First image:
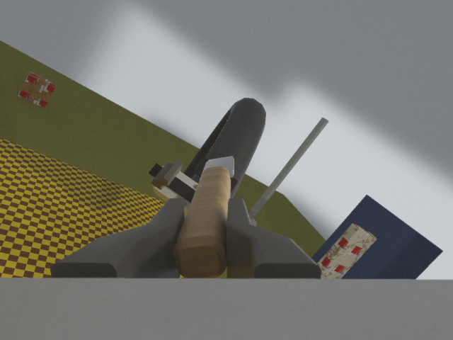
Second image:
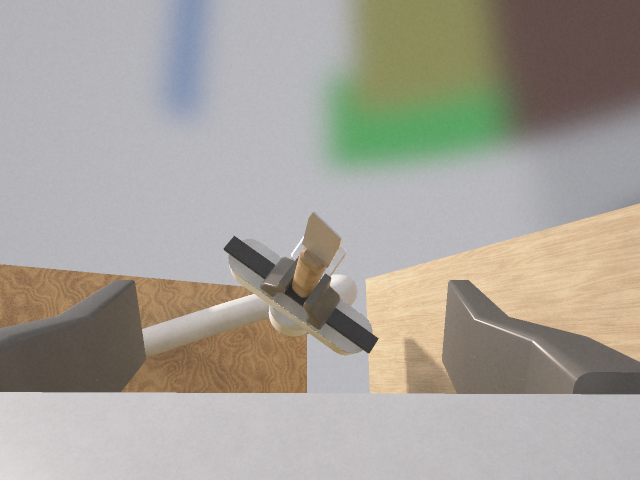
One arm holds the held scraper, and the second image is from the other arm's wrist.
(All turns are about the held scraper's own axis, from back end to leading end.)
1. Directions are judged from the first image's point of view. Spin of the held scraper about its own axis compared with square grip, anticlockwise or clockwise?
anticlockwise

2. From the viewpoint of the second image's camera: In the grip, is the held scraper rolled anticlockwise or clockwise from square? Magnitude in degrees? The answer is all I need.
clockwise, 9 degrees

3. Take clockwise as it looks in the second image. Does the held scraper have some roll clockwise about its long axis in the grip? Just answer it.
yes

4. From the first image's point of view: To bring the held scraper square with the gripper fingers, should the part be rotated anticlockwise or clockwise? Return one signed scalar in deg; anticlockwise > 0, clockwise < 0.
-9
